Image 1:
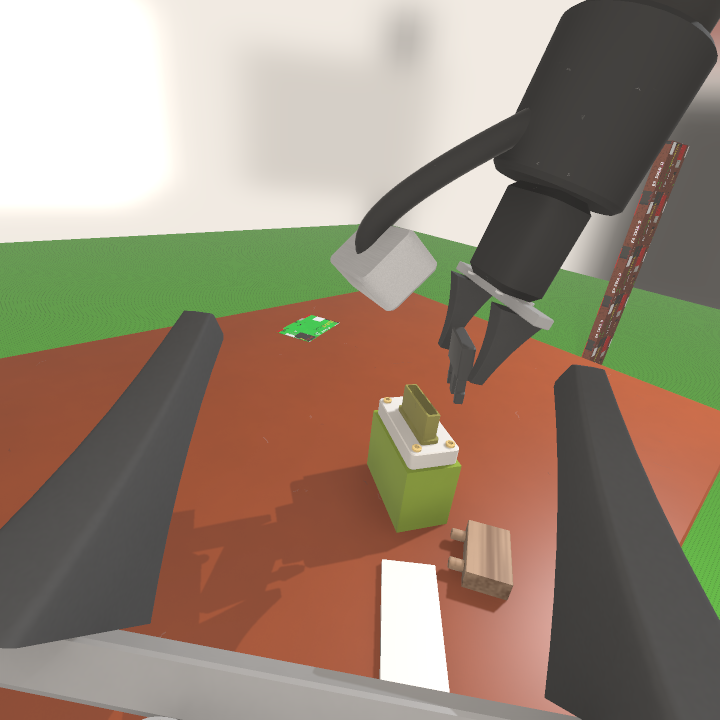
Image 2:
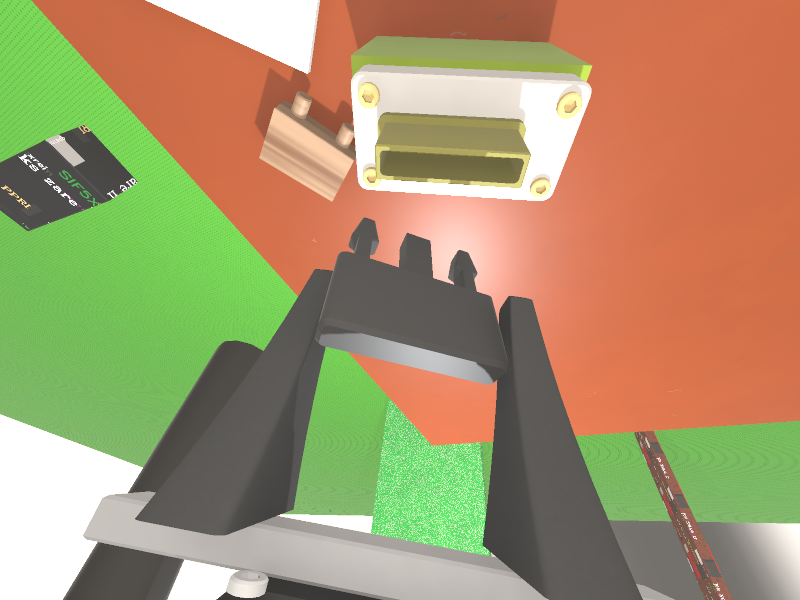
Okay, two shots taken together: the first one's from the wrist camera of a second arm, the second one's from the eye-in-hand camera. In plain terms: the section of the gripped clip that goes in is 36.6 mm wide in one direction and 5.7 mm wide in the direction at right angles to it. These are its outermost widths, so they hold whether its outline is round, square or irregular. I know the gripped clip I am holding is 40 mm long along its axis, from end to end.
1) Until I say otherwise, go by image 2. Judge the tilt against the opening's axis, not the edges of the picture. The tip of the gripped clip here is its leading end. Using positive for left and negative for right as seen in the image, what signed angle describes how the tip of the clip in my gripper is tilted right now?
4.1°
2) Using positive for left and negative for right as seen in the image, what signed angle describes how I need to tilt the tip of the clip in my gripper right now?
-4.1°
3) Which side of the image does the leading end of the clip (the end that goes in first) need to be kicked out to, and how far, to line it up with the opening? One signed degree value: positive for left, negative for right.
-4.1°
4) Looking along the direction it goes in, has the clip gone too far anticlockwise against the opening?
No
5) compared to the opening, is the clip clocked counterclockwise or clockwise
clockwise
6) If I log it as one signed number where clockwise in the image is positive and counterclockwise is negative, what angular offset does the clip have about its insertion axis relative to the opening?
19.4°
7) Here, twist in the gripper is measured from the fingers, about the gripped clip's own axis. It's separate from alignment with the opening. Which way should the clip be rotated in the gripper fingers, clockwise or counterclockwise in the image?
Counterclockwise
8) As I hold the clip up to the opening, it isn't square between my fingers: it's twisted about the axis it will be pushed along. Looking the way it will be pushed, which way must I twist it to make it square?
Counterclockwise
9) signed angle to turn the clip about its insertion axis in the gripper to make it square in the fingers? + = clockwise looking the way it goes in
-17.2°
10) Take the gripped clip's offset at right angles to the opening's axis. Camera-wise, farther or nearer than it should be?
Farther
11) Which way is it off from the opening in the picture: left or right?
Left
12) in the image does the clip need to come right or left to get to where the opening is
right
